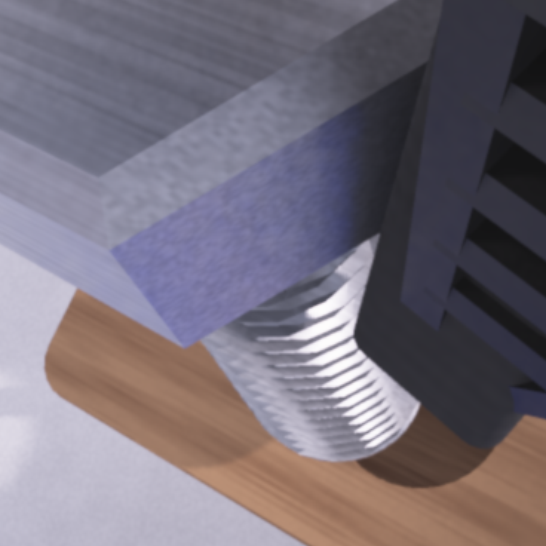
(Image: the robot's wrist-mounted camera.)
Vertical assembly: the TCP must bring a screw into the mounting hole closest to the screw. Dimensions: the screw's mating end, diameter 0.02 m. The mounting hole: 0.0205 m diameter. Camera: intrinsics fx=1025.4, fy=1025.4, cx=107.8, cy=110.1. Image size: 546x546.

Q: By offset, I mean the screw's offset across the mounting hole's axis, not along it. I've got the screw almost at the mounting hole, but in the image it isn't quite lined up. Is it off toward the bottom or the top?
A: top
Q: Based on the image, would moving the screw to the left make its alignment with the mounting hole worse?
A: Yes
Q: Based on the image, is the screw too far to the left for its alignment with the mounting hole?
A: Yes
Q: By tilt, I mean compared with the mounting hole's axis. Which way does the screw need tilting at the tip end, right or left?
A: Right
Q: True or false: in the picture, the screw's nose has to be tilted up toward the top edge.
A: True
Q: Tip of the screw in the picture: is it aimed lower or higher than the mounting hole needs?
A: lower
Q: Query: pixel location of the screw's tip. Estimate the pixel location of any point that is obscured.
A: (333, 373)
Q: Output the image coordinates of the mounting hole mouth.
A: (411, 391)
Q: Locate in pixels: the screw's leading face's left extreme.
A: (252, 375)
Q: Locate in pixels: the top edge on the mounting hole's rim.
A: (401, 301)
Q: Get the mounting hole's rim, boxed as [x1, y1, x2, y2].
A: [321, 301, 508, 487]
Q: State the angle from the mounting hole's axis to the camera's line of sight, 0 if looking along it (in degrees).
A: 11
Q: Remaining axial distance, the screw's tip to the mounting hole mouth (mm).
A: Can't tell exactly from nearly end-on: roughly 6 to 20 mm. A look from the side would help.
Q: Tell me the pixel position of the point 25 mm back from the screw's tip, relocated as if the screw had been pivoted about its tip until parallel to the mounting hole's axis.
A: (268, 334)
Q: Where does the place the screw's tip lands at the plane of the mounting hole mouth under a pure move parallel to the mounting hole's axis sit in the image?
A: (349, 382)
